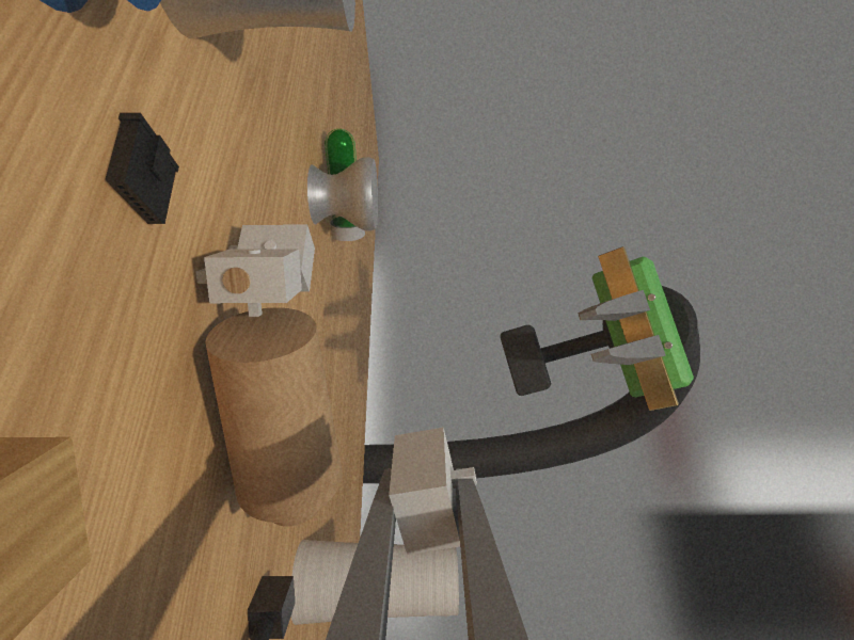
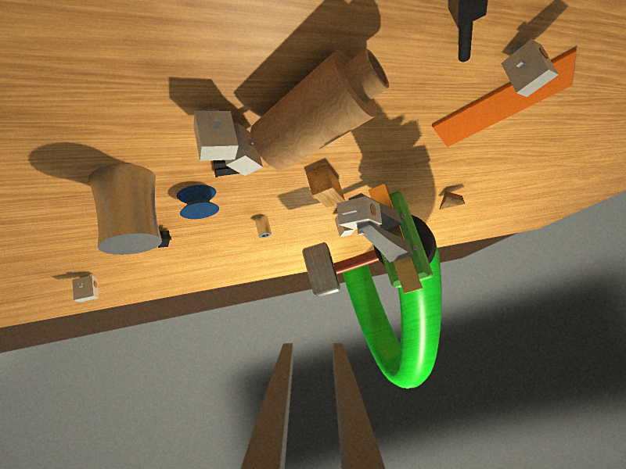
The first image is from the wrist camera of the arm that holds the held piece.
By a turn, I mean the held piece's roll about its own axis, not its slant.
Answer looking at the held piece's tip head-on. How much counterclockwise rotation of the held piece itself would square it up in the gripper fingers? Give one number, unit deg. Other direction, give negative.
12
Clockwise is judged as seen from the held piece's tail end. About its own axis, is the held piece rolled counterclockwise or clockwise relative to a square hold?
Counterclockwise
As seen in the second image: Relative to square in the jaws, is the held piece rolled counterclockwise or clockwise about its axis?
Clockwise
